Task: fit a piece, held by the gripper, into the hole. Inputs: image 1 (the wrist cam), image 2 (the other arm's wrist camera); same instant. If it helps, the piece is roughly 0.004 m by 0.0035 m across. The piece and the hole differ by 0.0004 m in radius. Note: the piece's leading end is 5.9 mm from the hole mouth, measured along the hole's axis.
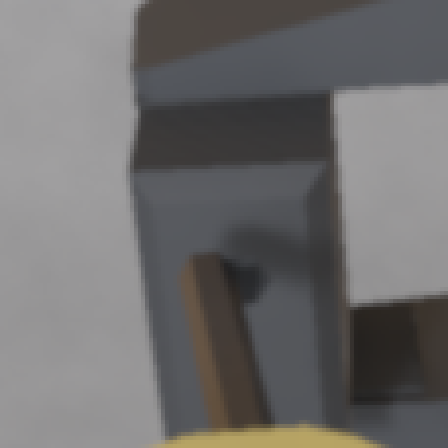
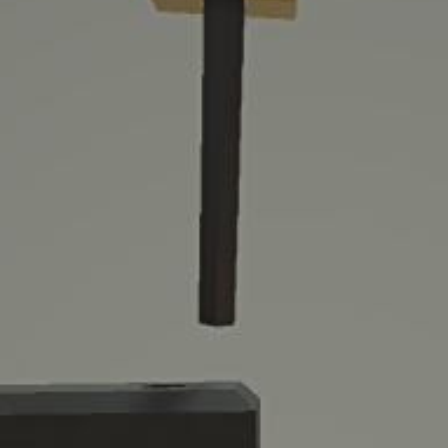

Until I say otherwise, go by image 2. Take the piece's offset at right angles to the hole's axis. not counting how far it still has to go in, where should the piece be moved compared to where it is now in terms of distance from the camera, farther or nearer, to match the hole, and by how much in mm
nearer, 1.2 mm
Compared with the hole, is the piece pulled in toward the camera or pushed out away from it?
Pushed out
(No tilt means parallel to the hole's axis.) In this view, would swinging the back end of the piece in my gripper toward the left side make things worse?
No
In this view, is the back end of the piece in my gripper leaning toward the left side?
No
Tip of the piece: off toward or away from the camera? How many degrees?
Away, 11°
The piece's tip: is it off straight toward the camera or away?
Away, by 11°.
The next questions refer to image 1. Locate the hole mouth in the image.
[239, 281]
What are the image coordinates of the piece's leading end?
[205, 271]
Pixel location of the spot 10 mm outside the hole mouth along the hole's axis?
[233, 365]
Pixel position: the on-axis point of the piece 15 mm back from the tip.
[234, 392]
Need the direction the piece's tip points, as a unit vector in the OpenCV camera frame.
[-0.16, -0.40, 0.90]
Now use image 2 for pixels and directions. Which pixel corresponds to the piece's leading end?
[216, 323]
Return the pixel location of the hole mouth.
[162, 386]
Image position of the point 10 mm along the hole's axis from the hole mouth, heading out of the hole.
[158, 280]
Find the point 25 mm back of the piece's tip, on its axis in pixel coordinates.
[223, 40]
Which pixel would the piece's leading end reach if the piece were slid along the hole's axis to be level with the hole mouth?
[218, 384]
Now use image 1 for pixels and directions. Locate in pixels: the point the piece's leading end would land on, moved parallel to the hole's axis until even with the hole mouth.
[210, 224]
